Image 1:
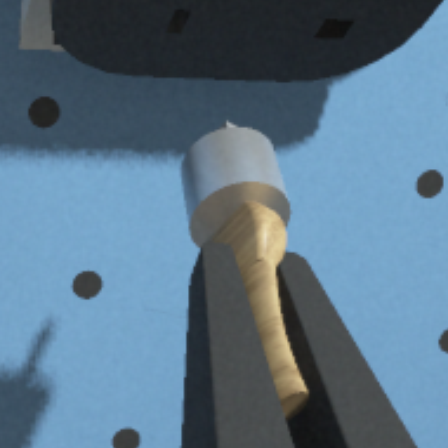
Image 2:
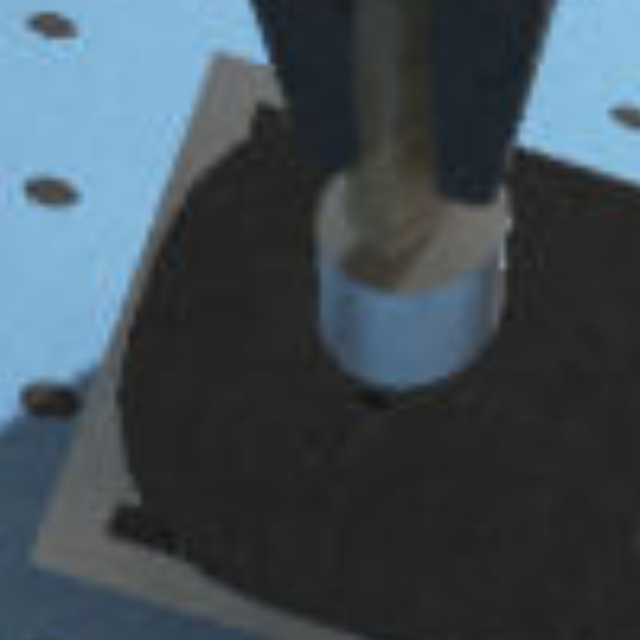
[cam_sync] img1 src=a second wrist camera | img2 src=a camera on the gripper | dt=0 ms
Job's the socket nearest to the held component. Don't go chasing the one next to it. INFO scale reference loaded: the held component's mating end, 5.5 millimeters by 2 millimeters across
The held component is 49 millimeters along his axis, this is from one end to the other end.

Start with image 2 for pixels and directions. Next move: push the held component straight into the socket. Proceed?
Not yet. Swing the held component's back end 21° toward the bottom of the picture, pivoting on its tip. Twist it 22° anticlockwise, as seen from its back end. Shift the held component 2.9 mm to the left and 0.8 mm toward the bottom of the picture. Then slide it straight in.
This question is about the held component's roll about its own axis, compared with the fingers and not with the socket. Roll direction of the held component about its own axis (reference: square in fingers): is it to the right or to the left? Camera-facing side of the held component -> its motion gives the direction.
Left
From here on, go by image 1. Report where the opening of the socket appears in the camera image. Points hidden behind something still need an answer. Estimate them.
(178, 21)
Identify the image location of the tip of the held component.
(220, 135)
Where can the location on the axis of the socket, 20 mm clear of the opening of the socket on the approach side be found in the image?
(197, 122)
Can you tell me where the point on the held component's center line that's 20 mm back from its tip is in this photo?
(240, 226)
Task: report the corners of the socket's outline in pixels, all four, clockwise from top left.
(175, 9), (191, 10), (181, 33), (165, 33)
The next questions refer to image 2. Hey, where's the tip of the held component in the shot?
(408, 360)
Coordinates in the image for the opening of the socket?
(361, 428)
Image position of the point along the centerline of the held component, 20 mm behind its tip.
(413, 204)
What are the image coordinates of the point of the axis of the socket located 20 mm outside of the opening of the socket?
(369, 378)
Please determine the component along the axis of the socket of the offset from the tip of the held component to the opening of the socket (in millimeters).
23.2
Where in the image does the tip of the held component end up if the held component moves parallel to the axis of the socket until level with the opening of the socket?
(395, 419)
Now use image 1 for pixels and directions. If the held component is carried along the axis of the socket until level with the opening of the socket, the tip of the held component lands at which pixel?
(196, 16)
